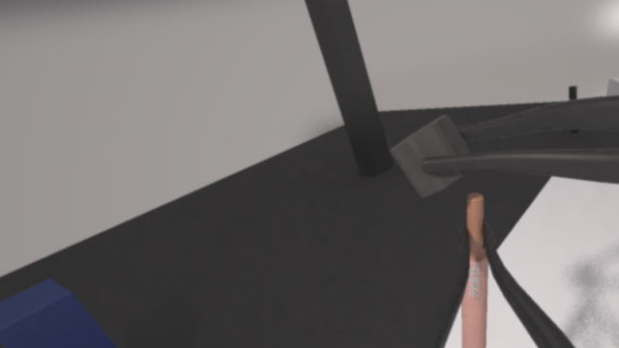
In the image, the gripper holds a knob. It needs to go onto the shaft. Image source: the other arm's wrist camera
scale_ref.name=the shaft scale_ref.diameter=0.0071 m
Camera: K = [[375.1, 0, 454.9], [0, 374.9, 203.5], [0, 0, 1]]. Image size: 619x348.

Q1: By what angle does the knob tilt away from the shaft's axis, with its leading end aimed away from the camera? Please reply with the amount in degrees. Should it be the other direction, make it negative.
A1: -10
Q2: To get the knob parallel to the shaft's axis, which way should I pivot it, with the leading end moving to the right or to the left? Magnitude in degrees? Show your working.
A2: Leading end at (447, 178)
20 mm back along its center line: (421, 137)
If it were straight, that would be at (445, 132)
The difference has a component of 25.6 px to the left
At about 2.51 px/mm, that's 25.6 / 2.51 = 10.2 mm
Its back end leans asin(10.2 / 20) = 31° that way, so its leading end points to the right
So: 31° left
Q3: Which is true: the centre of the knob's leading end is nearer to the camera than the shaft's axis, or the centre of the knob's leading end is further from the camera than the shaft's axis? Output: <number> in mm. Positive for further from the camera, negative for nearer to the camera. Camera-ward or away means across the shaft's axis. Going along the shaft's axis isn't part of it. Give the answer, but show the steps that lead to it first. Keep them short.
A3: Leading end at (447, 178), shaft at (475, 196)
Gap along the axis ≈ 9.7 mm
Pushed straight on, it lands at (448, 199)
Its miss has a component of 2.7 px nearer to the camera
Scale that way ≈ 1.07 px/mm
Offset = 2.7 / 1.07 = 2.5 mm
So: -2.5
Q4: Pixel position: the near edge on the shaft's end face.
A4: (475, 199)
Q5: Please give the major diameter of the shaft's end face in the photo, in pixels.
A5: 14
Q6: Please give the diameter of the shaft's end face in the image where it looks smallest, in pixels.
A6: 6
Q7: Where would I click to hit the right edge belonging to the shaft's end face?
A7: (482, 195)
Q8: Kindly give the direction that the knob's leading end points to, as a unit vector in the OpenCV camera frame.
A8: [0.52, 0.81, 0.26]
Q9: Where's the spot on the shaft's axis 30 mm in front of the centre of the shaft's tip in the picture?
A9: (475, 128)
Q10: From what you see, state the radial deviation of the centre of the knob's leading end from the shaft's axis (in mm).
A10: 12.0
